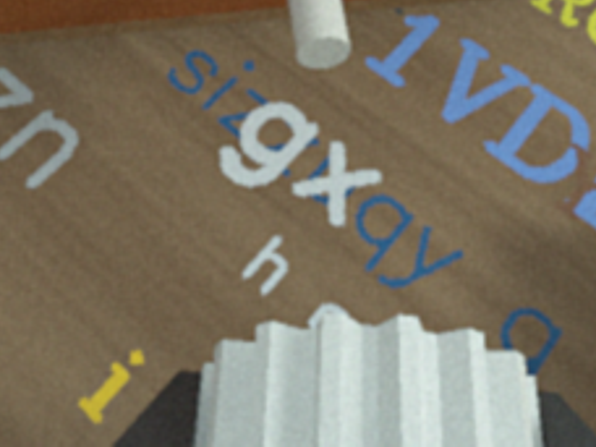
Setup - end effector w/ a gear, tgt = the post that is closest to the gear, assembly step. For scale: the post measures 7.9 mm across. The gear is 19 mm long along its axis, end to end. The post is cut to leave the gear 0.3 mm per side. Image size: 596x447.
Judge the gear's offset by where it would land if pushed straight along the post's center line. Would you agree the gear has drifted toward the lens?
No
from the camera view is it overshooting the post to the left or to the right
to the left
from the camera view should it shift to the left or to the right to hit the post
to the right
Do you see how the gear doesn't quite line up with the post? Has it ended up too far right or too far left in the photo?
It's ended up too far left.
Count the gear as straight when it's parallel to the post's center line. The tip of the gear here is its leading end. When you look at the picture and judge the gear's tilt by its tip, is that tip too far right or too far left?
The tip is too far right.
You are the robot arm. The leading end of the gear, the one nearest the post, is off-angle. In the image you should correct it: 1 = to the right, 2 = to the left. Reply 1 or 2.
2
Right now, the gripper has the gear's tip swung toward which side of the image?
Right
